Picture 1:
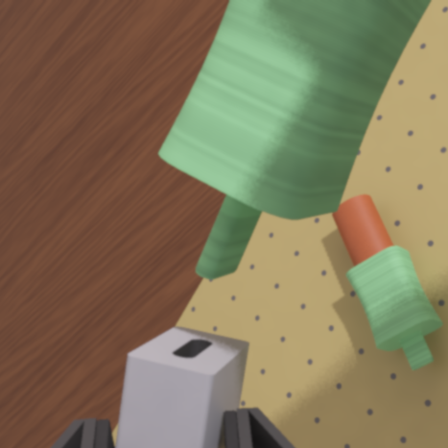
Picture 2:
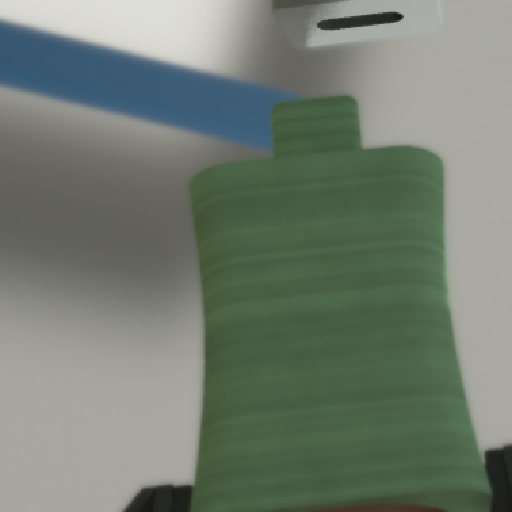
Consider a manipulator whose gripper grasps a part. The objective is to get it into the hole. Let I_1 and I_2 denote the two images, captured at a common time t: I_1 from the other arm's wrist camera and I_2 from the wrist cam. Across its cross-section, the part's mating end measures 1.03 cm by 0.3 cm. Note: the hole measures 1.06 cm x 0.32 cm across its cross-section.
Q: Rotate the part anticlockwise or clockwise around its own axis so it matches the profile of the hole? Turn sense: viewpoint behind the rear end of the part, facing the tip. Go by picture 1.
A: anticlockwise
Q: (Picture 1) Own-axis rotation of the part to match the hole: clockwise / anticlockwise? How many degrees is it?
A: anticlockwise, 8 degrees
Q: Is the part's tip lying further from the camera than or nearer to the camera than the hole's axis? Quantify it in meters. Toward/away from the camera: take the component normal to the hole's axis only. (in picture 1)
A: further, 0.0059 m
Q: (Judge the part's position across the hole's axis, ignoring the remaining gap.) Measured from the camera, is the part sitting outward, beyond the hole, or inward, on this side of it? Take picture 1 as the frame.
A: Outward
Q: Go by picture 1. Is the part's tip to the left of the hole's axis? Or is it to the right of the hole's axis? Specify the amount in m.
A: right, 0.0015 m
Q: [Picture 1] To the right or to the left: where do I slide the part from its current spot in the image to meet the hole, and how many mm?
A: To the left, 1.5 mm
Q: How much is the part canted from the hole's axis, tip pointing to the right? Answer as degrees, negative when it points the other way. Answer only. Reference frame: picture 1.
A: -14
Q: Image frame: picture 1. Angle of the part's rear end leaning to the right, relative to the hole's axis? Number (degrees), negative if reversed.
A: 14
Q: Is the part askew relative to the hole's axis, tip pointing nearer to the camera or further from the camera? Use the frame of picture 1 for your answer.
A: further
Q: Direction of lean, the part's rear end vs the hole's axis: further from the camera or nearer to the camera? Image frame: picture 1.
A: nearer
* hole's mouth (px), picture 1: x=193, y=348
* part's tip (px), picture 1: x=215, y=271
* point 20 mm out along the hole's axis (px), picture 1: x=214, y=203
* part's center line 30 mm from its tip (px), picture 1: x=301, y=71
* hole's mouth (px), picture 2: x=360, y=21
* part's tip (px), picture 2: x=314, y=104
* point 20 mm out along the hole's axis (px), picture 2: x=370, y=180
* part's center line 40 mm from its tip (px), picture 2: x=338, y=428
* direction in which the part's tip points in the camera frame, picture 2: [-0.11, -0.85, 0.51]
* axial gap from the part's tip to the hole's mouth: 0.0099 m
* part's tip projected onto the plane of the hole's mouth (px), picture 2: x=310, y=27
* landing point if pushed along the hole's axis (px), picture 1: x=205, y=338
